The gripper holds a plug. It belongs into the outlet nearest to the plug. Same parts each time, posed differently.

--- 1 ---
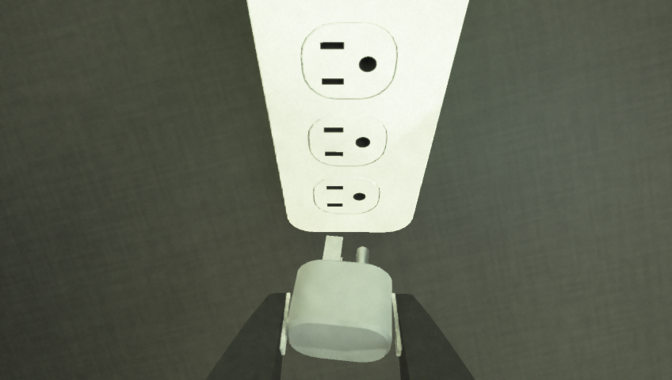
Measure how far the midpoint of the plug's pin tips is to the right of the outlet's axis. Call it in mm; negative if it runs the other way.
0.5
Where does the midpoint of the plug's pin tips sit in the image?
(347, 248)
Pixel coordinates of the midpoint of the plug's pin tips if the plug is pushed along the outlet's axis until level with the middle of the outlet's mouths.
(347, 188)

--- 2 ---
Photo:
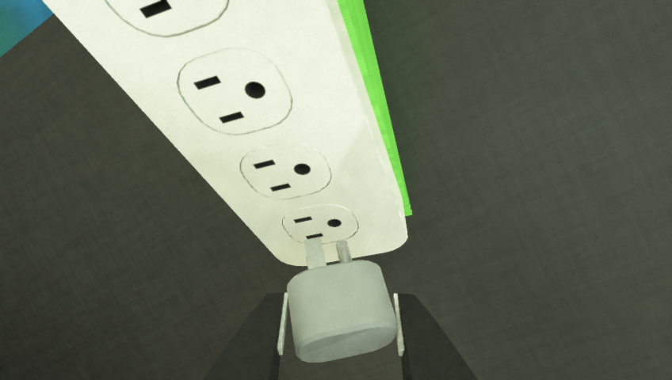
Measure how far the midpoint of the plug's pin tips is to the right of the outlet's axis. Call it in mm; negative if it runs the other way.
2.3
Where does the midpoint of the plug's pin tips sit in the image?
(326, 245)
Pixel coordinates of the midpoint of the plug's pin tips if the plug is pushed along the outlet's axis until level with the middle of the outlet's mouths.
(326, 222)

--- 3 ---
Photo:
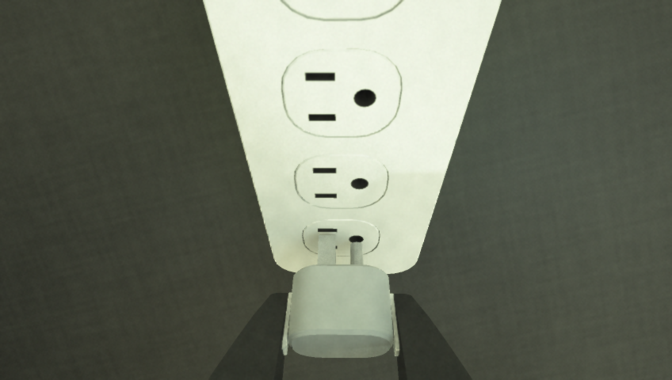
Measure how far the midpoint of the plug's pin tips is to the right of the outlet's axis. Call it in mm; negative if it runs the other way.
0.0
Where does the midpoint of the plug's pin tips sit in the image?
(341, 244)
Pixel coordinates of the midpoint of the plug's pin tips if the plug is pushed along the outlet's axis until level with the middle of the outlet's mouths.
(341, 239)

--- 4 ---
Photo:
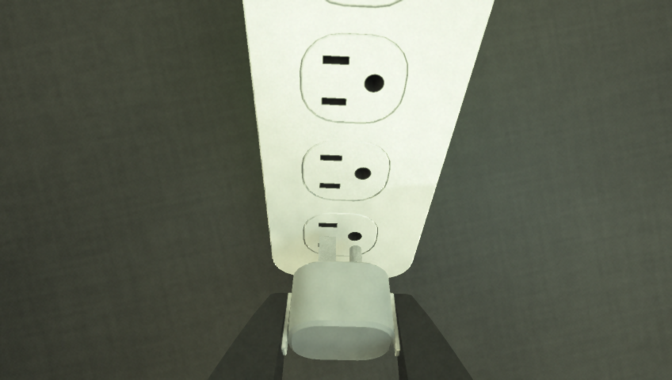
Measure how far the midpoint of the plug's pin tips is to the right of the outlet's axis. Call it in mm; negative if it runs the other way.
0.0
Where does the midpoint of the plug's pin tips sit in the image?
(340, 247)
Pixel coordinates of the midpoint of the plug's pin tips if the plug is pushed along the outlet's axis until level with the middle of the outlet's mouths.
(340, 235)

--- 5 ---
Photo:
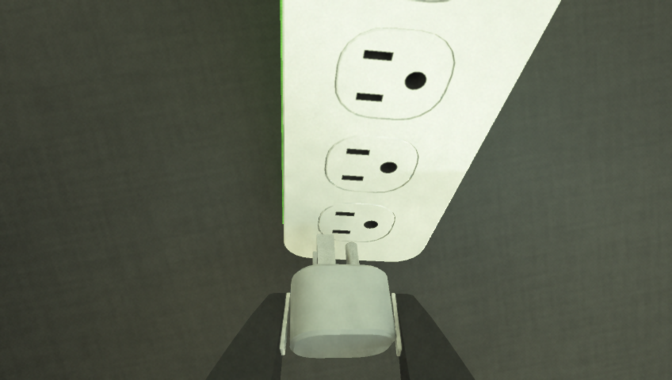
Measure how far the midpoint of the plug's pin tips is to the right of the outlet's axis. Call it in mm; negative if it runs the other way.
-8.0
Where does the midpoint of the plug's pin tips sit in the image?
(336, 243)
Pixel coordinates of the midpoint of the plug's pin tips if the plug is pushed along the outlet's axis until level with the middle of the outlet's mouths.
(335, 226)

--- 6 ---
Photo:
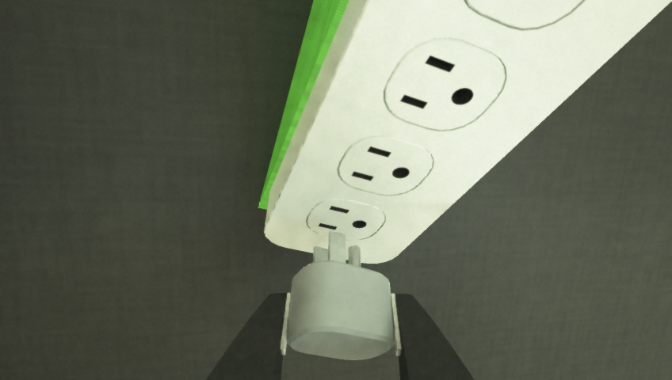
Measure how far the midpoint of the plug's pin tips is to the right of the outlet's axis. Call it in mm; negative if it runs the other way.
-1.7
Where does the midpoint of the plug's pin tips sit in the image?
(341, 244)
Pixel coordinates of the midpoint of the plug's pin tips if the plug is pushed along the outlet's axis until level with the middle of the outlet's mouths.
(341, 225)

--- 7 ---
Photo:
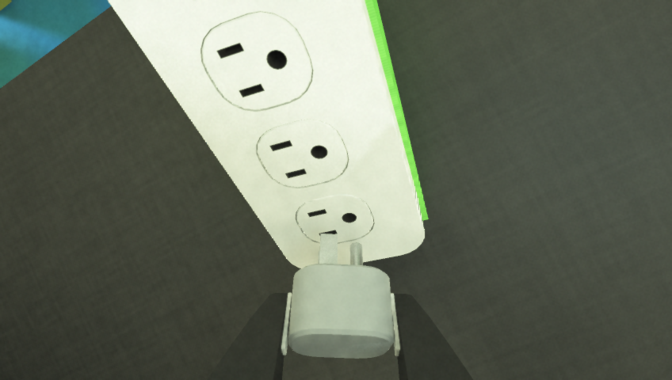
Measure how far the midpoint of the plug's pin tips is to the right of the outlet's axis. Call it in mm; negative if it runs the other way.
2.4
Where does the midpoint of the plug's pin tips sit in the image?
(340, 244)
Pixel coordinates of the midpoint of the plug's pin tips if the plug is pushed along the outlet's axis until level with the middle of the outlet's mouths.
(341, 227)

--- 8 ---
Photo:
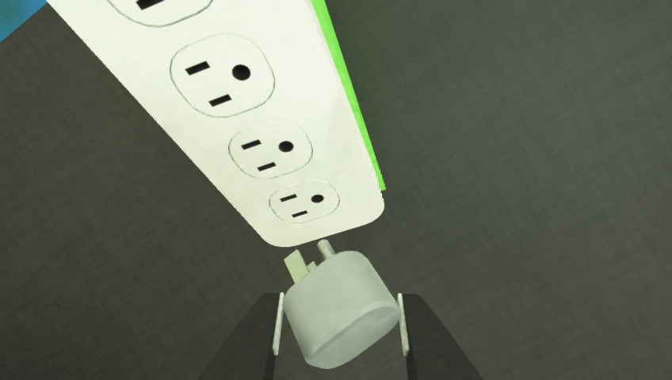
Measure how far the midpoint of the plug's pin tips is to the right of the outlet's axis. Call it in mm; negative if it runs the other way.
-0.2
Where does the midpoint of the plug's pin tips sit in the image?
(310, 252)
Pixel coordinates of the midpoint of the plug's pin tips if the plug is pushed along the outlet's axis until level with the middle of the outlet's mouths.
(303, 197)
